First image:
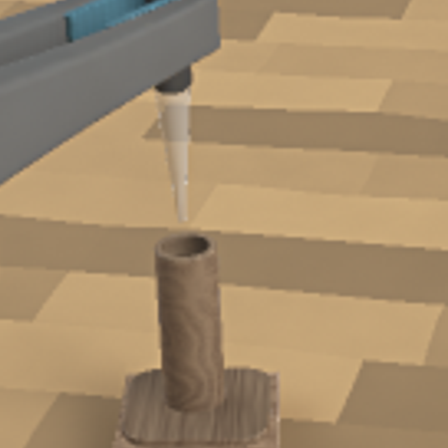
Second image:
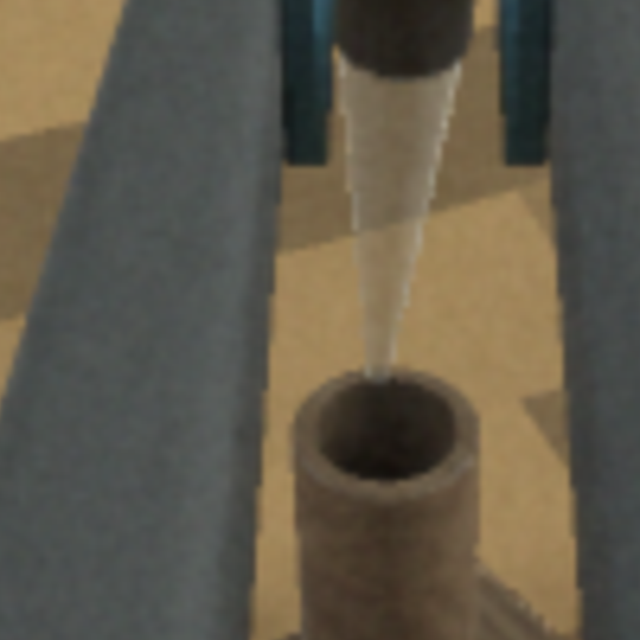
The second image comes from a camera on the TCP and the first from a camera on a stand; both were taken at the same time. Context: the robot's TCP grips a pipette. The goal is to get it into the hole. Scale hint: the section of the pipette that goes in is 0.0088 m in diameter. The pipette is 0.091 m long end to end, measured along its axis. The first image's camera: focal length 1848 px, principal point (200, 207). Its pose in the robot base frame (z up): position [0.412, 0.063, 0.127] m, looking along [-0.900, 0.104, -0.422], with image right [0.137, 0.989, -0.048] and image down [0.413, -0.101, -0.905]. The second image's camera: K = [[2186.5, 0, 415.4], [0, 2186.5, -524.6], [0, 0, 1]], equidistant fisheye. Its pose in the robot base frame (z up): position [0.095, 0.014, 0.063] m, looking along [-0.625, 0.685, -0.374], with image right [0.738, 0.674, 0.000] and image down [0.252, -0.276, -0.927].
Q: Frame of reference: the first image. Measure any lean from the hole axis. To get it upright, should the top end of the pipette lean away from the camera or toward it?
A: away
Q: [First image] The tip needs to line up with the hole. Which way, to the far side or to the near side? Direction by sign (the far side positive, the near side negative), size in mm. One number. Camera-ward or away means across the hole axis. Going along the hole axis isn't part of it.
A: -0.3
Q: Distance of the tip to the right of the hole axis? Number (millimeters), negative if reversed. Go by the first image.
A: -0.6
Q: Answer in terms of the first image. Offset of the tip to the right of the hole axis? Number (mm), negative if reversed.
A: -0.6
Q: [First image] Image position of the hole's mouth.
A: (185, 245)
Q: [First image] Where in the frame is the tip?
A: (181, 220)
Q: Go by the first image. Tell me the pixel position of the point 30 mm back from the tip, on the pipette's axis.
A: (173, 111)
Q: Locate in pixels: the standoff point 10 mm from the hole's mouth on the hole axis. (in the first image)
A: (183, 208)
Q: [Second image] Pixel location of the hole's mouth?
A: (386, 429)
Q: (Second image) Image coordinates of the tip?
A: (377, 375)
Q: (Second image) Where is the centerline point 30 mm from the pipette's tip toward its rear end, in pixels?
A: (396, 110)
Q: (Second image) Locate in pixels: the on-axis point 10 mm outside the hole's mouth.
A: (385, 345)
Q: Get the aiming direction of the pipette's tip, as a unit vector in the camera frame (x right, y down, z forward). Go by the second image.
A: [-0.06, 0.89, 0.45]
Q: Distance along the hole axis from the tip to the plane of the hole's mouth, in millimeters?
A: 6.6 mm
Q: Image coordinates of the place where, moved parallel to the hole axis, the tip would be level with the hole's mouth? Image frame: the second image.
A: (378, 430)
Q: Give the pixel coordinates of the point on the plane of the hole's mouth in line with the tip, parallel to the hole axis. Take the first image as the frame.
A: (183, 245)
